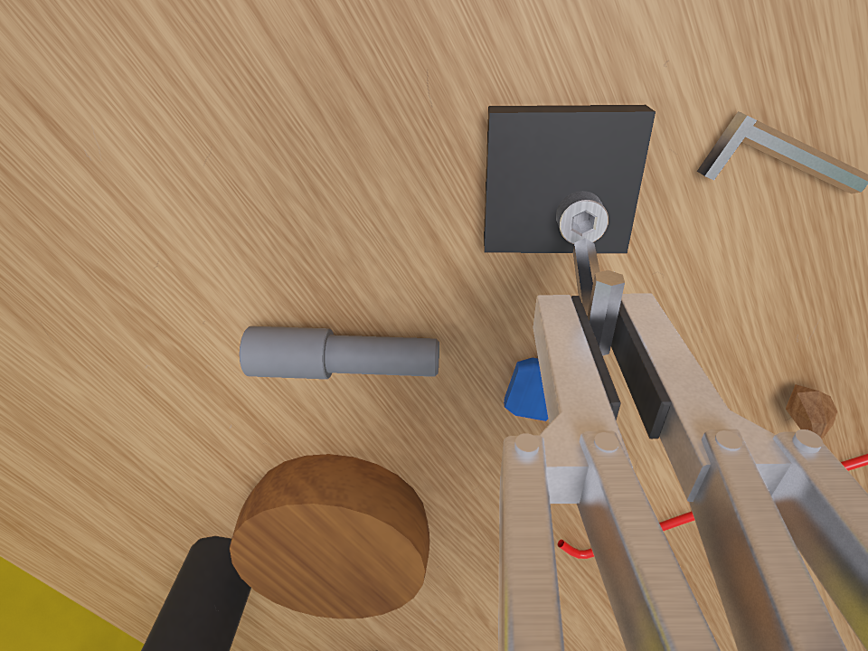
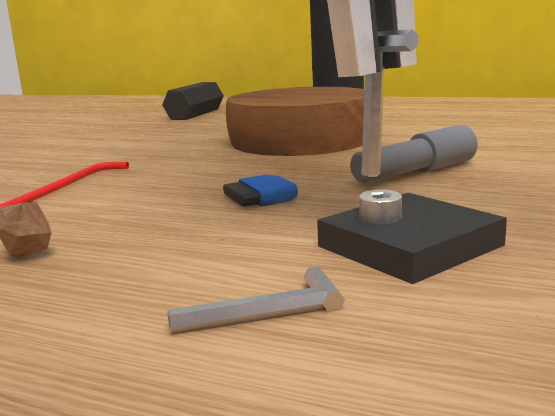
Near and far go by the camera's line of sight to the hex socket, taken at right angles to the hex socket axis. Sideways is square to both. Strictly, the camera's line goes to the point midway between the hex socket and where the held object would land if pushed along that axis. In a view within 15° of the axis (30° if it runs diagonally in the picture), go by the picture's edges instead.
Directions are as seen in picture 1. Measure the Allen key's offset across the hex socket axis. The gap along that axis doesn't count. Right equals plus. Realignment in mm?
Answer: 3.4 mm

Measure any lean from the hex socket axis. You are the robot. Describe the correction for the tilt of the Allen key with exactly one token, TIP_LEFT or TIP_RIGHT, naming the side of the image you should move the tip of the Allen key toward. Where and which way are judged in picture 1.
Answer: TIP_LEFT

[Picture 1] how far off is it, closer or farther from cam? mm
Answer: farther, 4.9 mm

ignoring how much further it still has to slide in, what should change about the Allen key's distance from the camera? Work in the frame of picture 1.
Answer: make it closer

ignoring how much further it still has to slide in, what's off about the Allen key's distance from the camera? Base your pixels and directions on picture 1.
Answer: it's too far
